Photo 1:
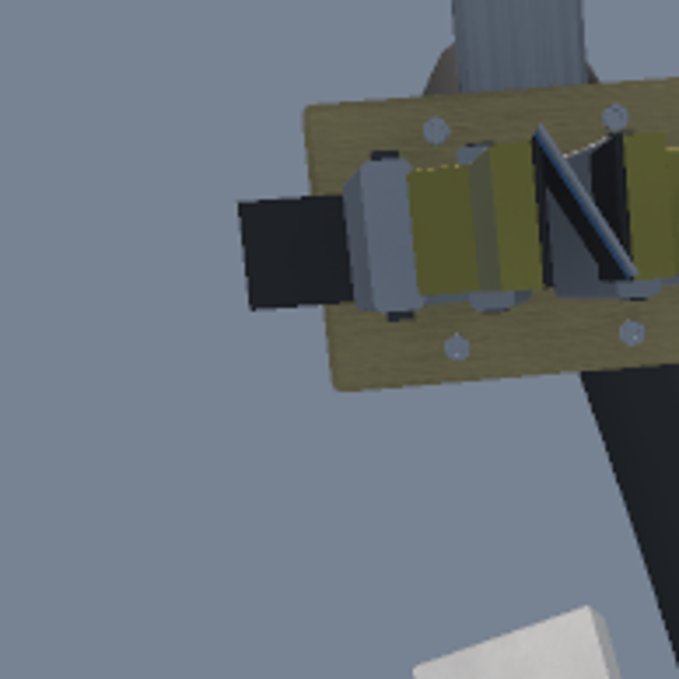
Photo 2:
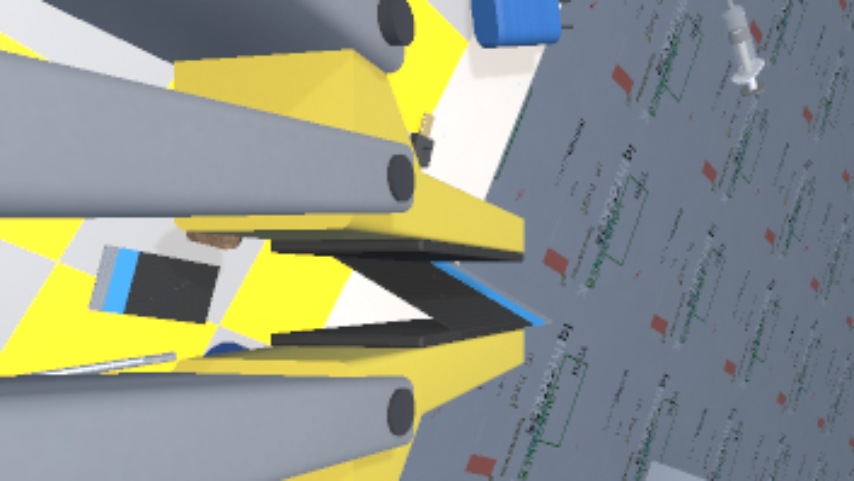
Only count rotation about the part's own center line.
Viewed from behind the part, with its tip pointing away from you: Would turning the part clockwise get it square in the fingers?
no

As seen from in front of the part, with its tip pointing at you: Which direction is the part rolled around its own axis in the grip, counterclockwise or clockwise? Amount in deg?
counterclockwise, 28.9 degrees

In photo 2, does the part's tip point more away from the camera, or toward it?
away

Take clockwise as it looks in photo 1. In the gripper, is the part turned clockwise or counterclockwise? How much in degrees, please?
counterclockwise, 28.9 degrees
